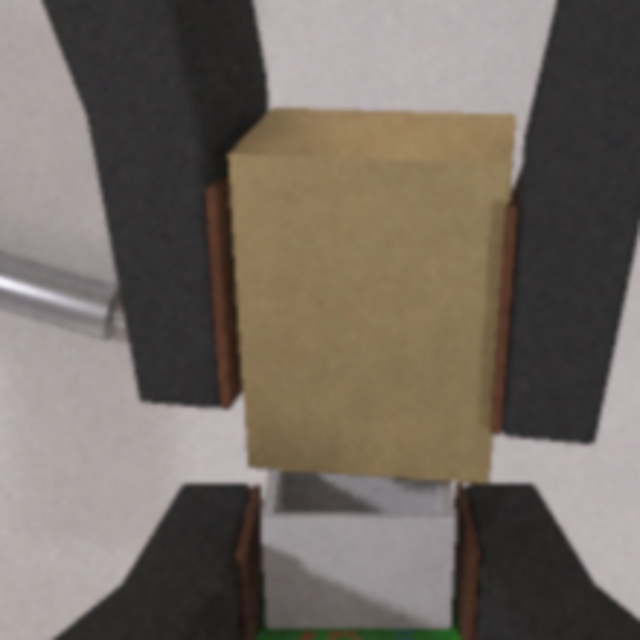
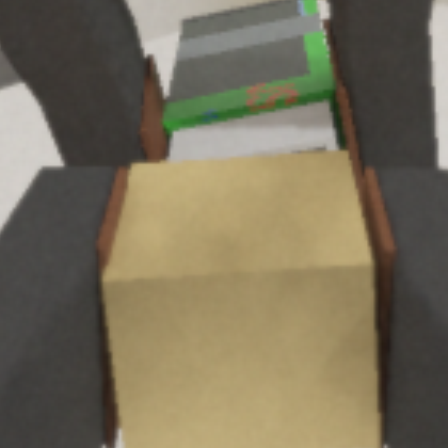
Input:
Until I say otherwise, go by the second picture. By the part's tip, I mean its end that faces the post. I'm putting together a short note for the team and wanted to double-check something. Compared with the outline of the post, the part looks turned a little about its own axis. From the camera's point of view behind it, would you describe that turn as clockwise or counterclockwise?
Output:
Clockwise
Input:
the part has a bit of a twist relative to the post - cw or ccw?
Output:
cw
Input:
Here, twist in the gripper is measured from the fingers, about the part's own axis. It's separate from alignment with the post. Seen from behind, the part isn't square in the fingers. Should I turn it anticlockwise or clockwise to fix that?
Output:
clockwise
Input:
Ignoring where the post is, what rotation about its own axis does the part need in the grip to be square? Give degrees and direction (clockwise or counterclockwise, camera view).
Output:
4° clockwise
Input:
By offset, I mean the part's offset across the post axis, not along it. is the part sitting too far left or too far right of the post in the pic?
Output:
too far left
